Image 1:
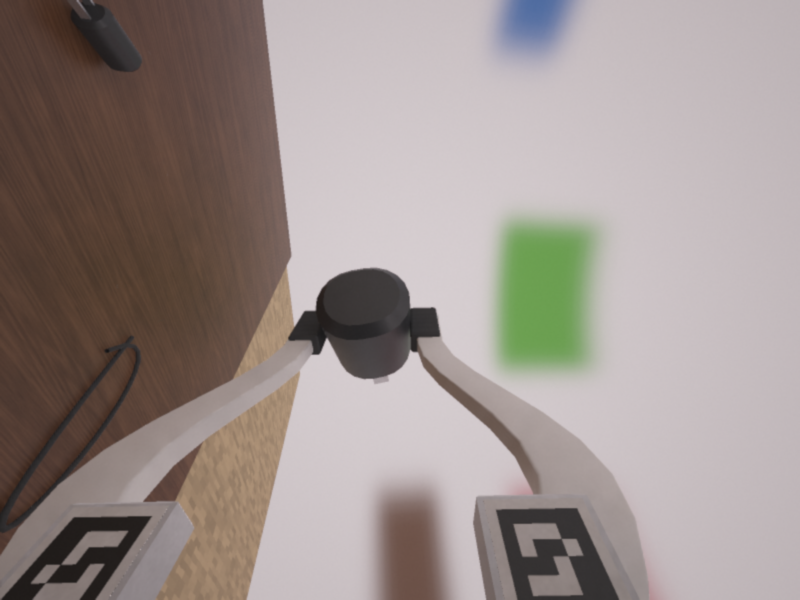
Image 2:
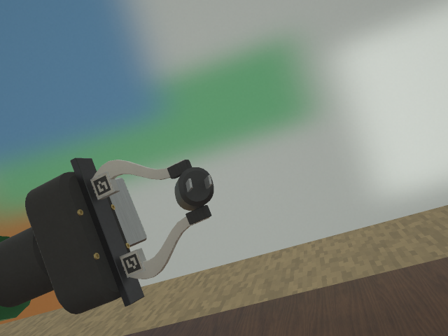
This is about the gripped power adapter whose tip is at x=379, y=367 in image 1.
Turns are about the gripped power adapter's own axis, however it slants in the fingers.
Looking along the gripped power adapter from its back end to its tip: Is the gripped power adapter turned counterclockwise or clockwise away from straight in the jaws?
counterclockwise
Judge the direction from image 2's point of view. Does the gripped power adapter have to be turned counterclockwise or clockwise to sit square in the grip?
counterclockwise
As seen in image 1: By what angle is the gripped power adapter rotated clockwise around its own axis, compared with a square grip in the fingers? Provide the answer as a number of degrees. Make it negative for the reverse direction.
-11
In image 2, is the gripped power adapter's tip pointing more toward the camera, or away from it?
toward
